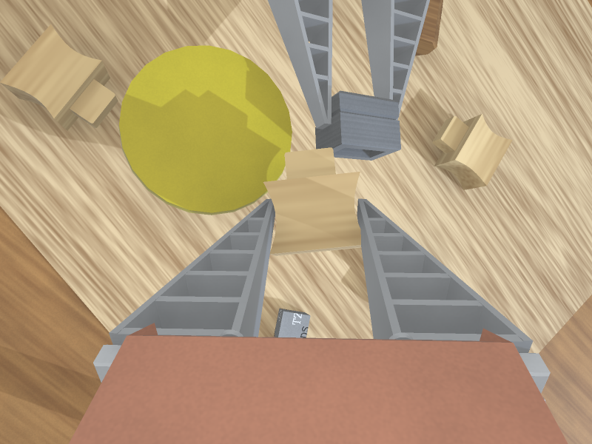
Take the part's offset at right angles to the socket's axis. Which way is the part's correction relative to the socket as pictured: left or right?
Right
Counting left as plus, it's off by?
21.4 mm
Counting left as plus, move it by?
-21.4 mm
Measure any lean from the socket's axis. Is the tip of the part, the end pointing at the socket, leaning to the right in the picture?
No
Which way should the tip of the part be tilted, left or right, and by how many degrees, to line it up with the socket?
Right, 4 degrees
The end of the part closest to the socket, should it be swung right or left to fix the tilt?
It should be swung right.
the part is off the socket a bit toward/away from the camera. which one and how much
toward, 21.5 mm
